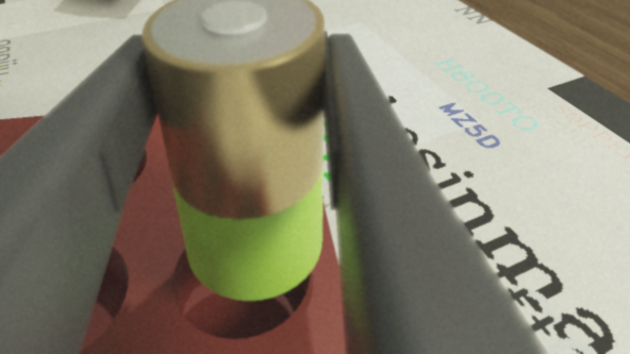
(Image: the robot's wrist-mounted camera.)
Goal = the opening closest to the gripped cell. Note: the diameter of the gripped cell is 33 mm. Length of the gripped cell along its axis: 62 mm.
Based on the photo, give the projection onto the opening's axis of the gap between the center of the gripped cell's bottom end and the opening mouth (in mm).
11.8

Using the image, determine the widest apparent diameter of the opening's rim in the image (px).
139

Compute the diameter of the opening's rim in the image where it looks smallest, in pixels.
119

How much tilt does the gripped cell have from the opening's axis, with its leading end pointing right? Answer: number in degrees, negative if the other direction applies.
1

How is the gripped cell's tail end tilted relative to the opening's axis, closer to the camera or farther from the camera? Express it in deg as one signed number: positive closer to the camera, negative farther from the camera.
0

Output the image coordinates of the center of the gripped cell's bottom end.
[255, 239]

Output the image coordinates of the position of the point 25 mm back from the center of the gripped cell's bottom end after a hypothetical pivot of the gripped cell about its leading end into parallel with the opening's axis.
[249, 165]

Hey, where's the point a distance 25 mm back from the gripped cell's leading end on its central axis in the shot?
[248, 165]

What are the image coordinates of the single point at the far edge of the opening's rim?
[238, 218]

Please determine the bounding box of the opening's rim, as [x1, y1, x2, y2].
[172, 217, 310, 339]

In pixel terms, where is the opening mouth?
[241, 271]

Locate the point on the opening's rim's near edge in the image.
[246, 338]

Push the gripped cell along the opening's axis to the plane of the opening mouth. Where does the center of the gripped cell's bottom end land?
[257, 269]
